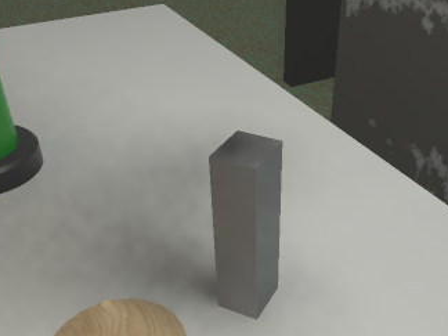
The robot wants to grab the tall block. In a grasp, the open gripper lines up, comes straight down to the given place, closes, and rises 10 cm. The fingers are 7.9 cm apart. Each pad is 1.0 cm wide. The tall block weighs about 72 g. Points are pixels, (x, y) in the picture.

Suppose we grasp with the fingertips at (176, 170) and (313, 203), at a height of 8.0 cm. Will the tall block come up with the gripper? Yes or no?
Yes
